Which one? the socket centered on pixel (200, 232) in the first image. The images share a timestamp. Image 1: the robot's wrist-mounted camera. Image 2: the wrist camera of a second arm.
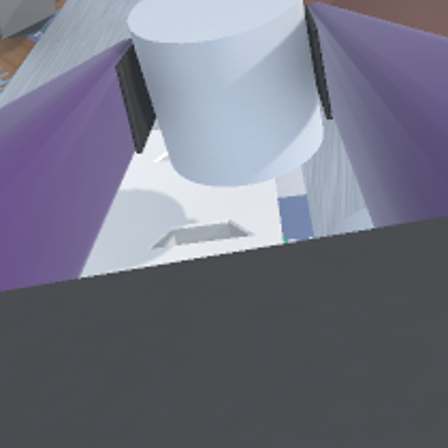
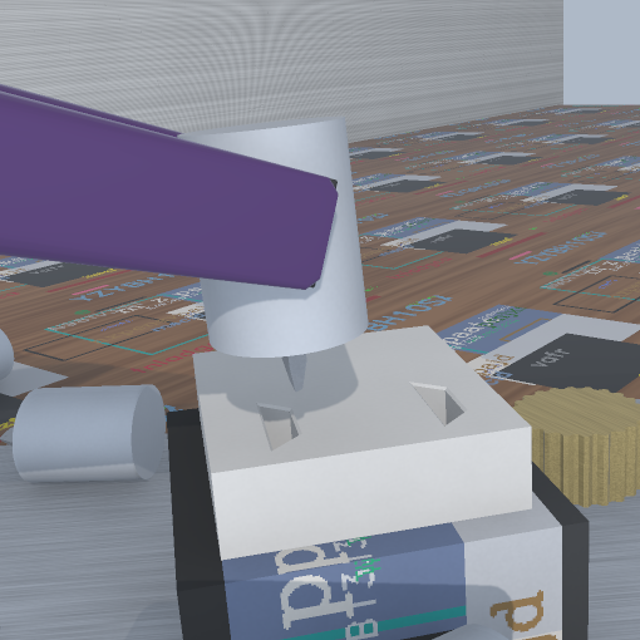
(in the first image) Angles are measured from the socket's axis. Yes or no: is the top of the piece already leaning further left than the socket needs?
yes
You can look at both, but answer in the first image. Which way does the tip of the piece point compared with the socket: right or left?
Right
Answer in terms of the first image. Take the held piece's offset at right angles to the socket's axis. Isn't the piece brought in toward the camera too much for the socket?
No
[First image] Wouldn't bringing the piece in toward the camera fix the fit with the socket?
Yes
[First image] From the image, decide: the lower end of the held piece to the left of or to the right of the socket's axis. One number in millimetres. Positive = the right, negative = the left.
+13.3
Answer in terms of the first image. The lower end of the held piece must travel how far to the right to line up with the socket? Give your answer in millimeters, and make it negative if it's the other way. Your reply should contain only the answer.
-13.3
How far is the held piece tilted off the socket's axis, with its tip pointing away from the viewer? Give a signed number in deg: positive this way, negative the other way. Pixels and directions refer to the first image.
+2
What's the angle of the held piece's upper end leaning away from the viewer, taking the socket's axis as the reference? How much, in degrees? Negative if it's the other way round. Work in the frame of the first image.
-2
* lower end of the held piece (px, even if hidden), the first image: [254, 177]
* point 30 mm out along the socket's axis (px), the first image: [174, 117]
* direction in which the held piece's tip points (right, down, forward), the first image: [0.19, 0.81, 0.56]
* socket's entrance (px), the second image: [279, 422]
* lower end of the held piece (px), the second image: [296, 385]
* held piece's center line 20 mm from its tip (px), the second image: [280, 264]
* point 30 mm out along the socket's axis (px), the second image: [264, 257]
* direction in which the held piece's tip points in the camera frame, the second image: [0.11, 0.96, 0.25]
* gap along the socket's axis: 11.4 mm
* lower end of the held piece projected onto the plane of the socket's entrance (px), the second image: [302, 449]
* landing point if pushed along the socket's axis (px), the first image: [260, 218]
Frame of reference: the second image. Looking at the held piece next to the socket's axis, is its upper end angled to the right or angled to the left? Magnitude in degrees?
left, 3°
